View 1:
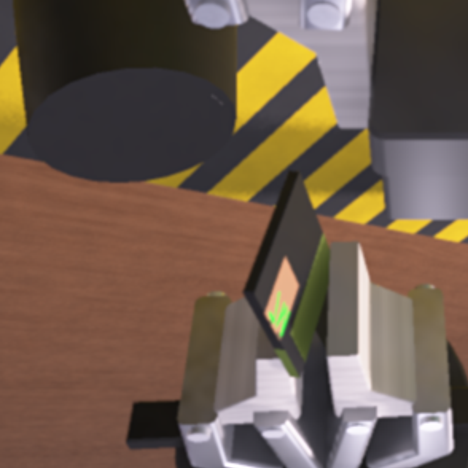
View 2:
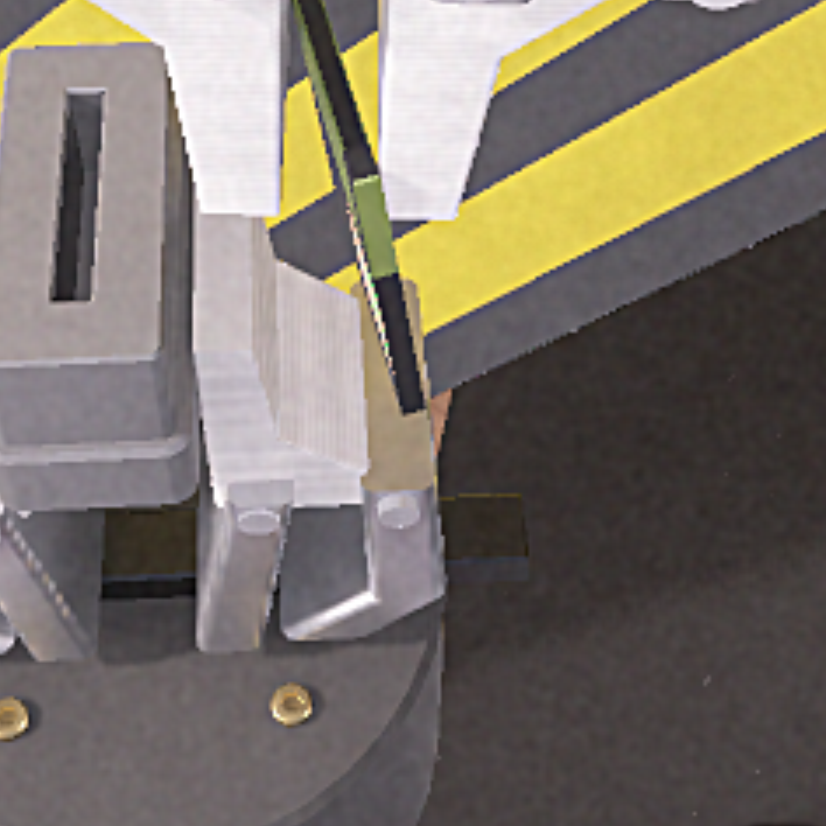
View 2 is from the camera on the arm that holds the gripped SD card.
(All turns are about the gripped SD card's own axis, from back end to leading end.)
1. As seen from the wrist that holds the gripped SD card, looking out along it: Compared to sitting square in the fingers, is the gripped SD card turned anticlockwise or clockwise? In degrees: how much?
14.5° anticlockwise
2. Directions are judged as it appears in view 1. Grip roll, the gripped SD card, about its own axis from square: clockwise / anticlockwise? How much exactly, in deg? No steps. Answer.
14.5° clockwise
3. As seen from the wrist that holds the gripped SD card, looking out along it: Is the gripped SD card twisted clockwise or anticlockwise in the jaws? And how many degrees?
14.5° anticlockwise
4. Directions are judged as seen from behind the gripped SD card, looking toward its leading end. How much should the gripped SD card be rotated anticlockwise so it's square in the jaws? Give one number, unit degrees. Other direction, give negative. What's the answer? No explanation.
-14.5
